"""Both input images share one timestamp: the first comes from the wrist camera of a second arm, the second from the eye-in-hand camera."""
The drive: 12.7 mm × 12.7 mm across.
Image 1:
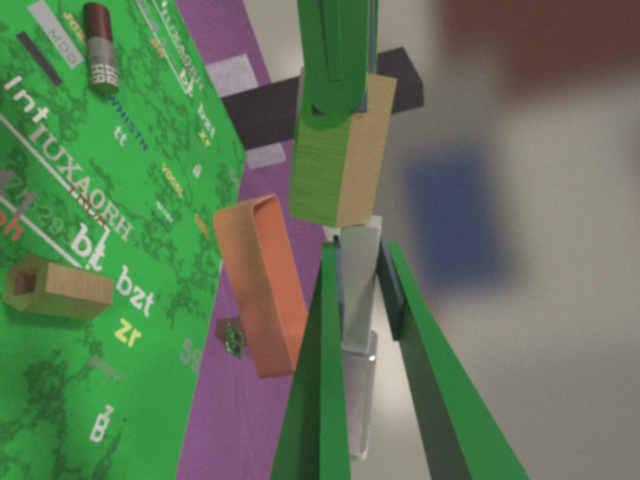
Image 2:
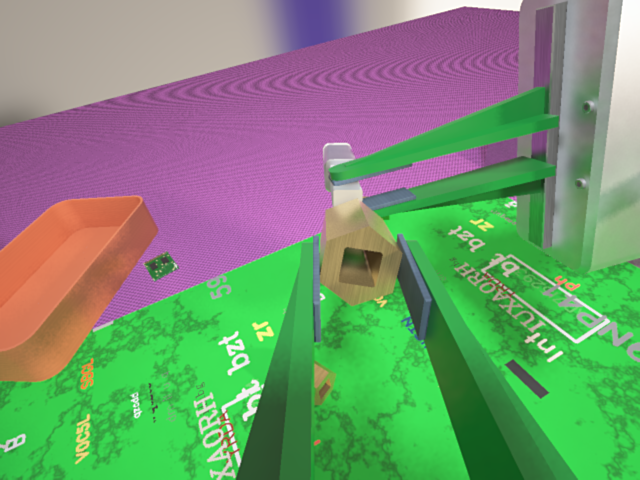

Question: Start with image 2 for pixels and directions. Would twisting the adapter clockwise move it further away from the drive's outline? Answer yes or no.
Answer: Yes
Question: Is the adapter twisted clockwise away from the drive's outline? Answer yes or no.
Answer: Yes
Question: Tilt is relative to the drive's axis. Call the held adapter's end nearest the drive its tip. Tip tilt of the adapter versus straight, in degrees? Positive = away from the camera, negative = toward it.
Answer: +6°
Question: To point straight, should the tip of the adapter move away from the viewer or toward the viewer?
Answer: toward
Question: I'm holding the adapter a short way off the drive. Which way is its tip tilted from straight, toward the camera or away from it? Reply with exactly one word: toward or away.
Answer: away
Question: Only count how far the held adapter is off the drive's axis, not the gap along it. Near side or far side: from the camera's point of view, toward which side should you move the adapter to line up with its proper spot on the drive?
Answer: Near side
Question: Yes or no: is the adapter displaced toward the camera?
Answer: No
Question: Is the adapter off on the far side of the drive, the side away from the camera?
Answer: Yes
